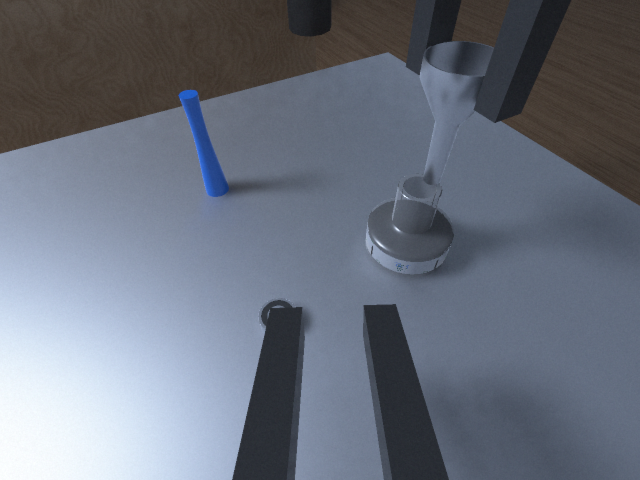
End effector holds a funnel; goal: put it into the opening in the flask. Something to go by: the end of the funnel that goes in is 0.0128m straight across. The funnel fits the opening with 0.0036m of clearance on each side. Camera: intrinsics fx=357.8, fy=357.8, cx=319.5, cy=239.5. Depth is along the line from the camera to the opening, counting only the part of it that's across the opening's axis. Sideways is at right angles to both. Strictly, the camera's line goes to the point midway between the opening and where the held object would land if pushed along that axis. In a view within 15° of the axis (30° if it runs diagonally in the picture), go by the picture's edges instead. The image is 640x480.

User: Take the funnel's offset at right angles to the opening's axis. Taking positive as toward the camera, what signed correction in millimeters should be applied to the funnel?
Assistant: +6.1 mm

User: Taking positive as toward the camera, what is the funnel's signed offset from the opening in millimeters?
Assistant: -6.1 mm

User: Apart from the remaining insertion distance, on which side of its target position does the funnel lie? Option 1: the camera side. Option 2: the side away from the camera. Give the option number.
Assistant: 2

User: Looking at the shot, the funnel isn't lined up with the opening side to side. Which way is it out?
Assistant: Right

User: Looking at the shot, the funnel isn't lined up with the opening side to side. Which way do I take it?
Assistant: Left

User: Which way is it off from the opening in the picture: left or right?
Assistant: Right
